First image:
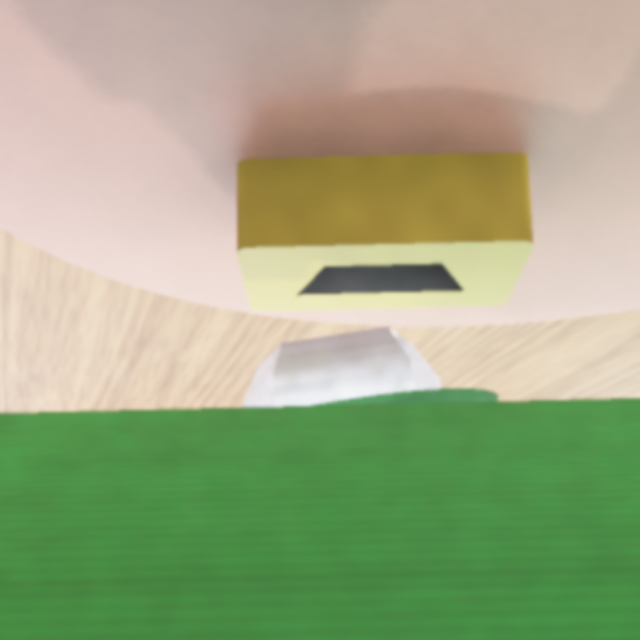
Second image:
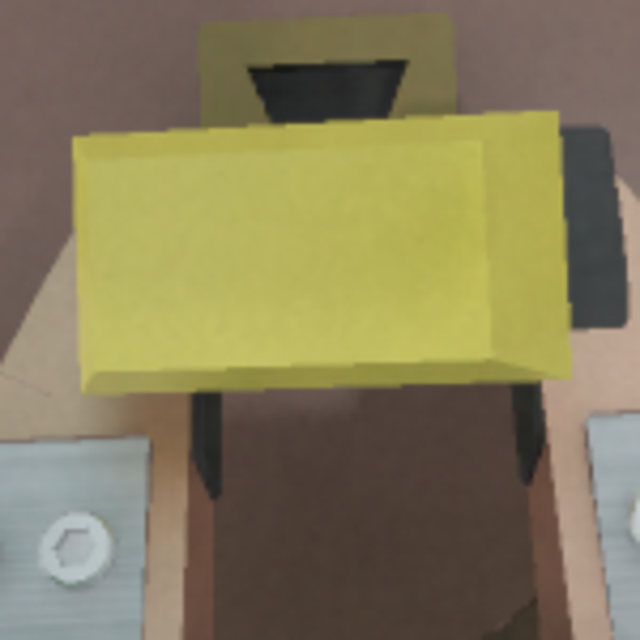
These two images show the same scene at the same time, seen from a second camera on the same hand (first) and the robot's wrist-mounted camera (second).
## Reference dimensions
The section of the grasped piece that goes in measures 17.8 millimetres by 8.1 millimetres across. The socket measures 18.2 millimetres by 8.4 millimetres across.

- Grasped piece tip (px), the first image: [334, 345]
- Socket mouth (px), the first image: [381, 279]
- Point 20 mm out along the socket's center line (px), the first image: [388, 470]
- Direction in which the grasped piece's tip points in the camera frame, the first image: [-0.16, -0.97, 0.17]
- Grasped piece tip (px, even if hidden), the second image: [382, 248]
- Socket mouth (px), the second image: [328, 100]
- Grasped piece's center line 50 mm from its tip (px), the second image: [290, 257]
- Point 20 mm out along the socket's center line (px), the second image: [324, 80]
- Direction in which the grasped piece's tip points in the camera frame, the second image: [0.12, 0.05, 0.99]
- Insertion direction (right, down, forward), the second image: [-0.02, 0.04, 1.00]
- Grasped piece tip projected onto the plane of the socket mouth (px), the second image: [380, 246]
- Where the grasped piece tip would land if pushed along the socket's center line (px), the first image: [331, 214]
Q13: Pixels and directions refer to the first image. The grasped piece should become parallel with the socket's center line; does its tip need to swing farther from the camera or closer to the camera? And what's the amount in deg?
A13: Farther, 1°
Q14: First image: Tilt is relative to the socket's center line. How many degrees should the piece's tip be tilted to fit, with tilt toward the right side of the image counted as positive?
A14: 8°
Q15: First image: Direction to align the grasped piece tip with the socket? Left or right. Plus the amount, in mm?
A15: Right, 4.6 mm
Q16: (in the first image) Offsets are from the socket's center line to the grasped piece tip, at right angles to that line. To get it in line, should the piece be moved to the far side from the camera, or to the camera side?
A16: To the far side from the camera, 16.6 mm.
